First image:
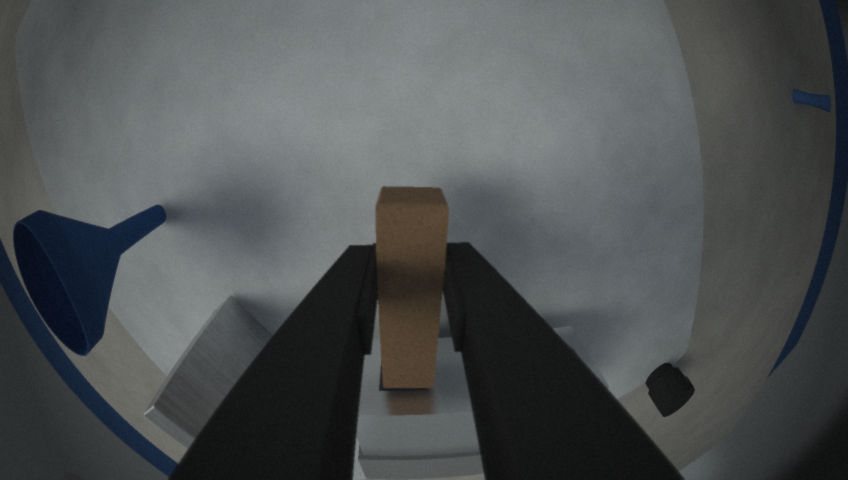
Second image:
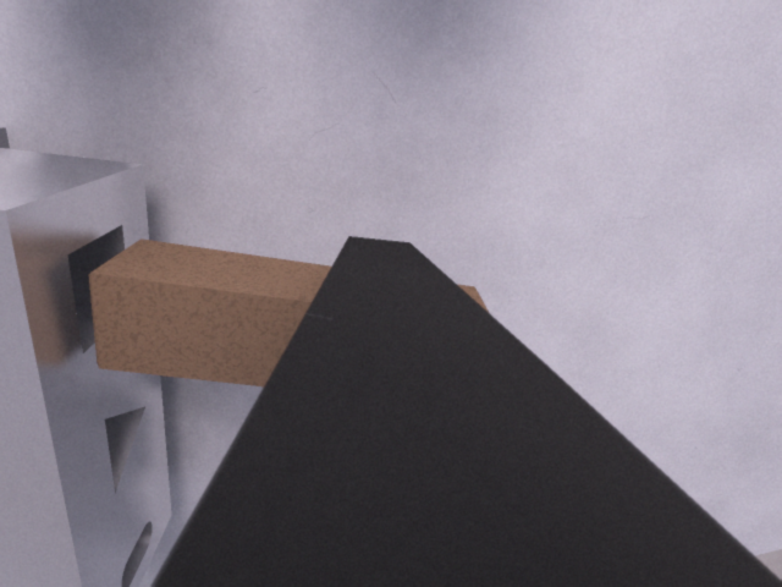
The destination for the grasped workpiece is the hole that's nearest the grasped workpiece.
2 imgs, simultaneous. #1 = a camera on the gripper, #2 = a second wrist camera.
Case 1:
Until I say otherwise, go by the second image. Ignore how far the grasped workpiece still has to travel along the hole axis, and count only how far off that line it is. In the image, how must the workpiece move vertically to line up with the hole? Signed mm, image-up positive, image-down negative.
+2.4 mm
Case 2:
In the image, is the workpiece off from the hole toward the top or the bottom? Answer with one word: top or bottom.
bottom
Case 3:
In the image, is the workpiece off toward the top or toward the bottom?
Bottom
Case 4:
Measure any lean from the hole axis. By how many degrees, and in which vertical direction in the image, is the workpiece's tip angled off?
2° up
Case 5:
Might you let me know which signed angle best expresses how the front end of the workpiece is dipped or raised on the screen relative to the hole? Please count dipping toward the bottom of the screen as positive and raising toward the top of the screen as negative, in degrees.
-2°
